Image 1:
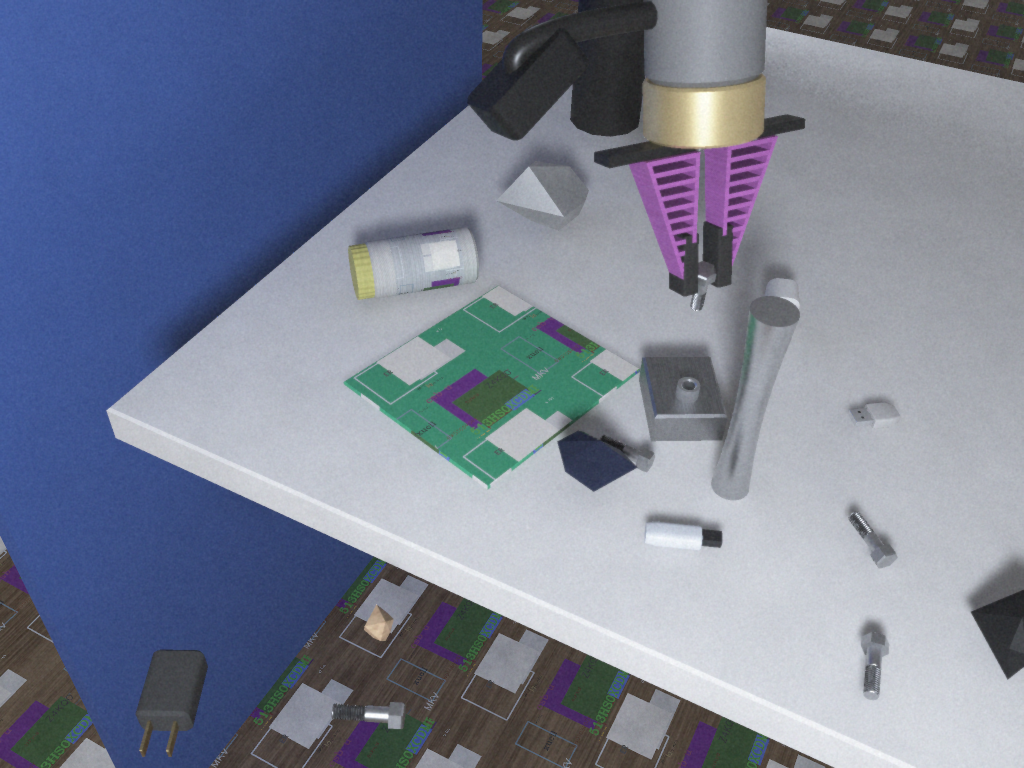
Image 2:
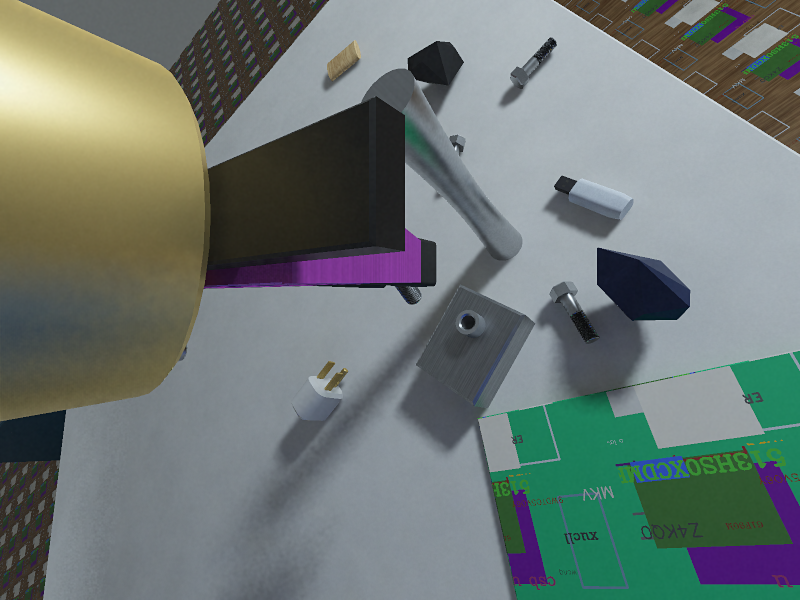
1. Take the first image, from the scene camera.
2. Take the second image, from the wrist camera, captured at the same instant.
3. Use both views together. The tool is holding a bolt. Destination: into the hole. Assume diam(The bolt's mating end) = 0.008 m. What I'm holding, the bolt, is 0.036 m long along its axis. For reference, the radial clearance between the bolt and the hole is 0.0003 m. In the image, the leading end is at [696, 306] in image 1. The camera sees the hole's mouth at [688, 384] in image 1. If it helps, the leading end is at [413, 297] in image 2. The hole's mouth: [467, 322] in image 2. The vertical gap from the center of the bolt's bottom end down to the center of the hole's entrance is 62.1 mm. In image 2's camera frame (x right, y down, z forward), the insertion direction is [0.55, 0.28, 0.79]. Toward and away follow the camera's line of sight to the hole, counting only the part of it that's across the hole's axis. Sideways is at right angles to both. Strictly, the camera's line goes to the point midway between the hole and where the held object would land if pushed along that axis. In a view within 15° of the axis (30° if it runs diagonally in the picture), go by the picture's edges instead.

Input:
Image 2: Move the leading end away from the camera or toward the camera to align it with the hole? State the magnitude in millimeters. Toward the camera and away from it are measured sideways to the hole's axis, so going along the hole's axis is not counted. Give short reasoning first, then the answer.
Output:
Image 2: leading end at [413, 297], hole at [467, 322]
Image 1: leading end at [696, 306], hole at [688, 384]
Let g be the gap along the axis, d the offset away from image 2's camera, and s the offset downward in image 2
s ≈ 2.5 mm
In image 2 it looks 25.4 mm out along the axis: 0.47 g + 0.89 d - 0.01 s = 25.4
In image 1 it looks 47.4 mm out along the axis: 0.75 g + 0.18 d + 0.64 s = 47.4
Solving: g = 62.1 mm, d = -4.2 mm
=> Away, 4.2 mm
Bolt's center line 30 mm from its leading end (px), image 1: [703, 275]
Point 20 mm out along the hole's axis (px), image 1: [693, 361]
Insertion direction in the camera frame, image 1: [-0.02, 0.74, 0.67]
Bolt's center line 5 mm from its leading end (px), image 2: [409, 291]
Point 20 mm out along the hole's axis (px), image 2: [451, 313]
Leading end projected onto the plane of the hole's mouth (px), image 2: [470, 328]
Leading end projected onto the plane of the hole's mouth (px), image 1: [682, 381]

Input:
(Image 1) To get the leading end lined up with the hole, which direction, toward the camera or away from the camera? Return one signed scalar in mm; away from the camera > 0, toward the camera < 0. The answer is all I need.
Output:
-1.4

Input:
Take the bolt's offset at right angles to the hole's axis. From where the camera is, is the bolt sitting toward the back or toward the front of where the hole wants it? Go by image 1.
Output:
back
